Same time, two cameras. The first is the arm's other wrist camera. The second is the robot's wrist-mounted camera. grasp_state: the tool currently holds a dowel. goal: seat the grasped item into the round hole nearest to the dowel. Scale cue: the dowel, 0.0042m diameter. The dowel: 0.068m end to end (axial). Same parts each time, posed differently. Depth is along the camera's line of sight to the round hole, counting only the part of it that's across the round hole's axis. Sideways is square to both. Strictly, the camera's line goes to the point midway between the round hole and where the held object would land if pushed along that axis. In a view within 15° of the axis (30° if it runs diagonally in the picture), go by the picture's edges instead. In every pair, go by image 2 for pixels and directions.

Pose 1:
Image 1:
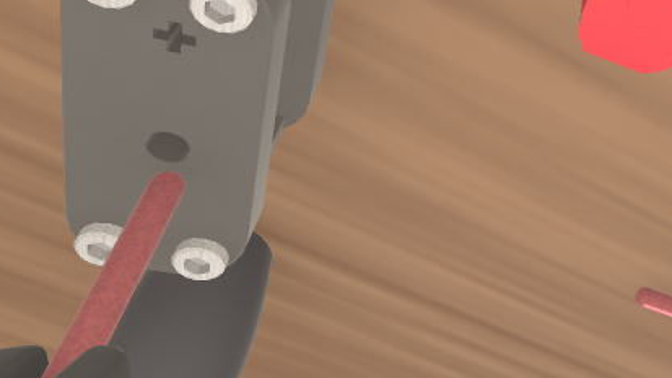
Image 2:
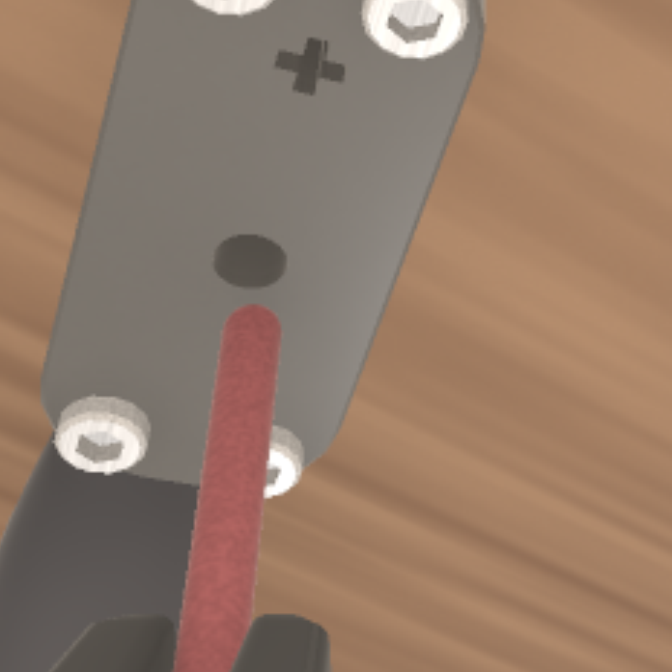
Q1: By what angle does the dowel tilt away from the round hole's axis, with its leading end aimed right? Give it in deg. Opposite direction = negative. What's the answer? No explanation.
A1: -2
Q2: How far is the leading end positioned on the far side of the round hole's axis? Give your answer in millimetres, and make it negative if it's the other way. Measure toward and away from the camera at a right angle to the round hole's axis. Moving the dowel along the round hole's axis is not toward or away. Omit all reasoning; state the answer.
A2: 3.4
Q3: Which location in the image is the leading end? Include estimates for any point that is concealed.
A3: (254, 313)

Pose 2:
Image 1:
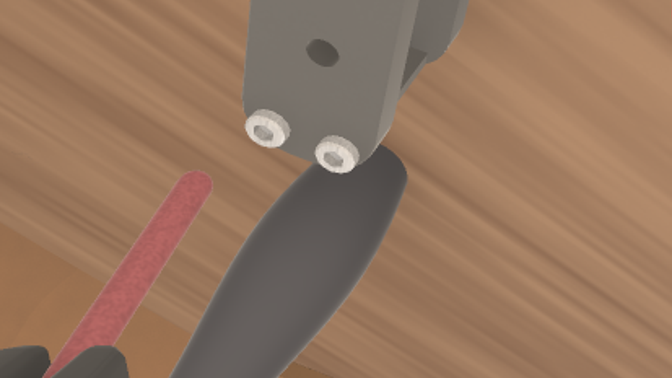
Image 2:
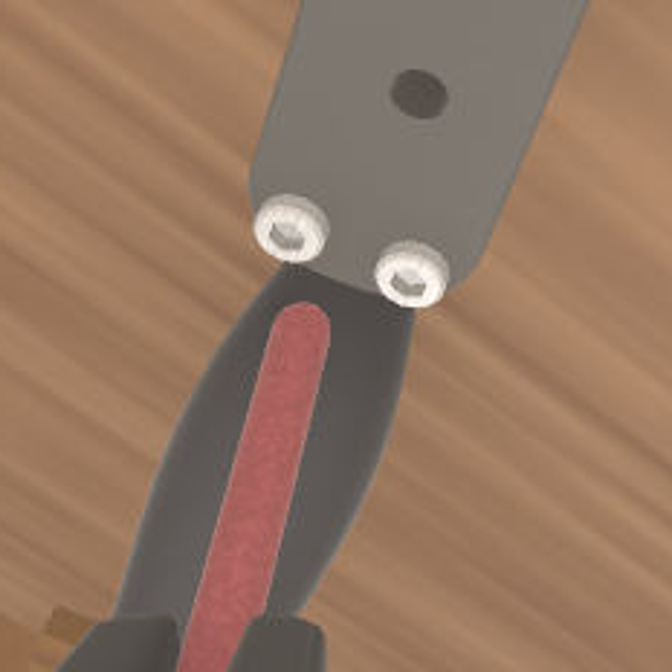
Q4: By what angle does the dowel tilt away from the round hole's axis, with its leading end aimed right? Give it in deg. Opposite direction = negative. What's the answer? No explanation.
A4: -8
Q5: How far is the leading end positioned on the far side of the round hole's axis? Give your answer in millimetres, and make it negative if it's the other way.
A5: -1.2
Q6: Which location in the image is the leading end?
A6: (306, 311)

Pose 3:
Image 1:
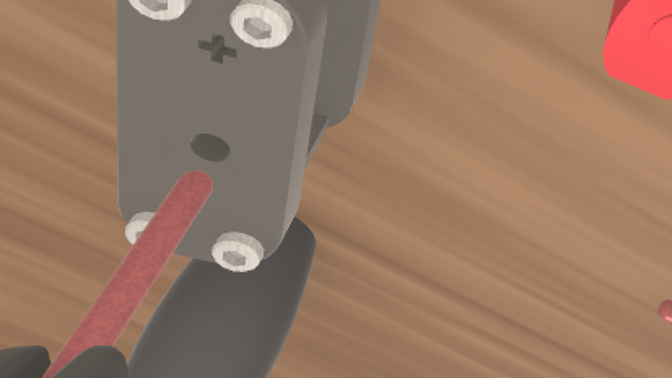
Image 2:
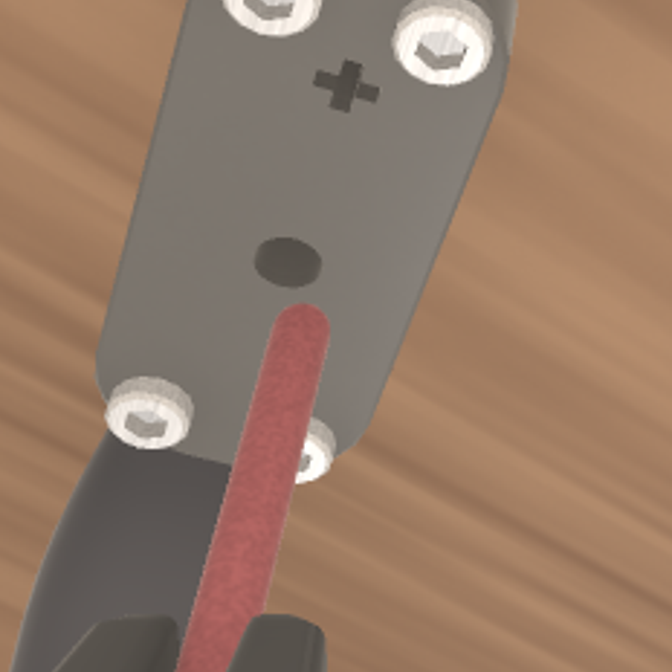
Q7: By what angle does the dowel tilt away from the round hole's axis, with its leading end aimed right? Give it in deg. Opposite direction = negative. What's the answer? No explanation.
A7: 0
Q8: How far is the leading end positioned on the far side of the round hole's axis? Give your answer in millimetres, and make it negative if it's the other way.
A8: -3.1
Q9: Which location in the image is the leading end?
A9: (306, 311)

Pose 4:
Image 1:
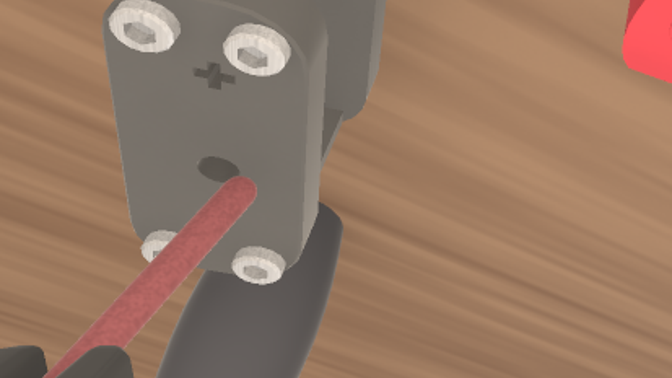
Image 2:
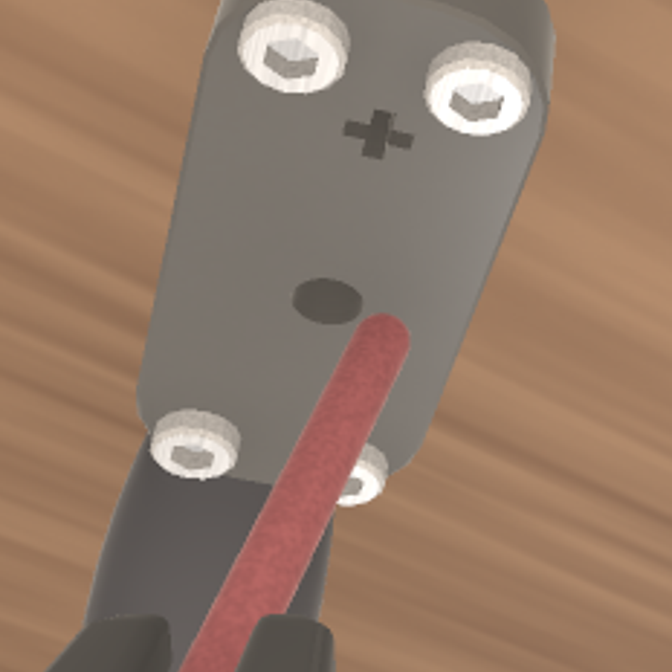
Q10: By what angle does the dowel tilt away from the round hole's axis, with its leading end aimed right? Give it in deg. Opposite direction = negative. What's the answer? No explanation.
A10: 13
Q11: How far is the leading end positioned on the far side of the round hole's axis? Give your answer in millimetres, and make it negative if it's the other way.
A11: -1.7
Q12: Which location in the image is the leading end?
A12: (391, 322)

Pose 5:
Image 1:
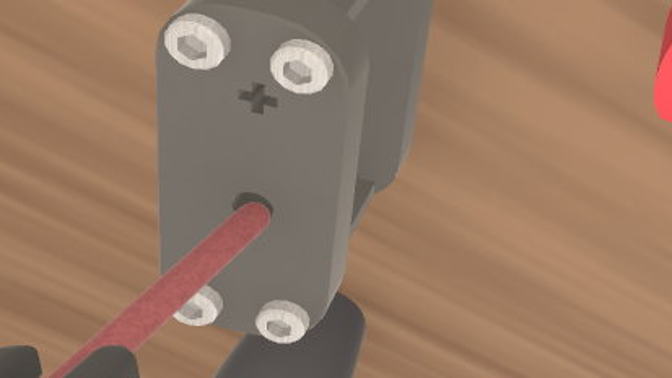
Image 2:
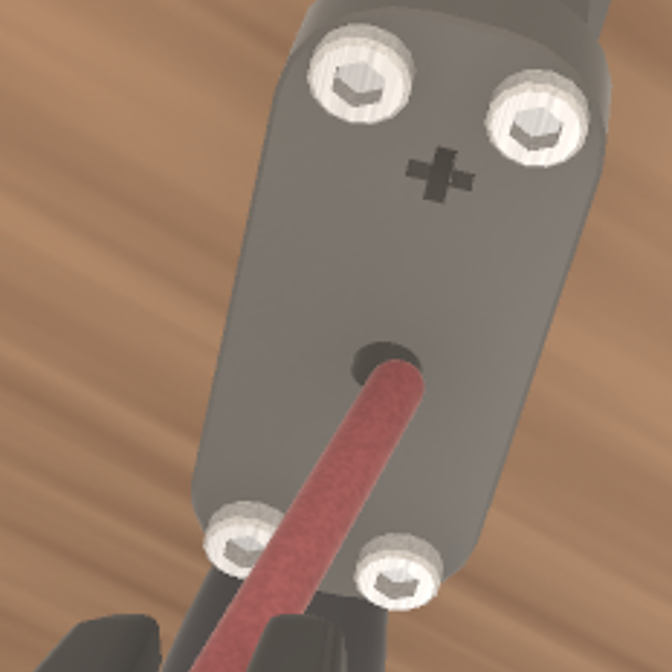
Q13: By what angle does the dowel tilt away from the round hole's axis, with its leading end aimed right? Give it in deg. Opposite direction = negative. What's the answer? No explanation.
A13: 12
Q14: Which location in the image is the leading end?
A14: (405, 371)

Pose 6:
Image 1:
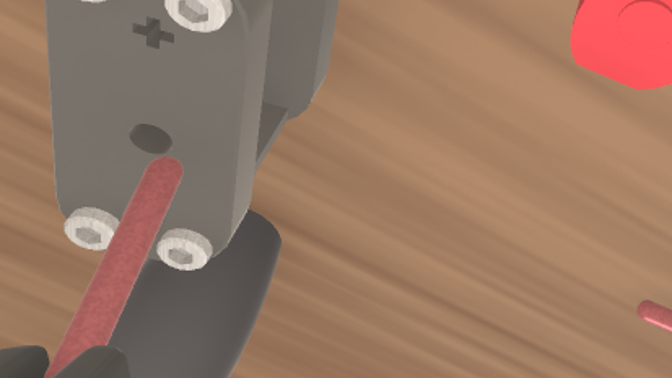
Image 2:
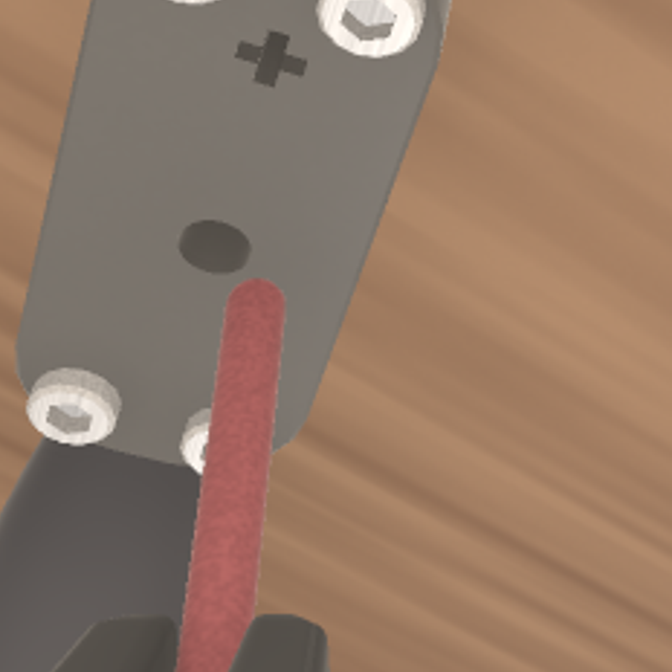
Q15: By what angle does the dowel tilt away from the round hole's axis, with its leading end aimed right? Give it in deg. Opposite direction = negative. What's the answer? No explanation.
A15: -8
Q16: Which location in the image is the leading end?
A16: (258, 285)
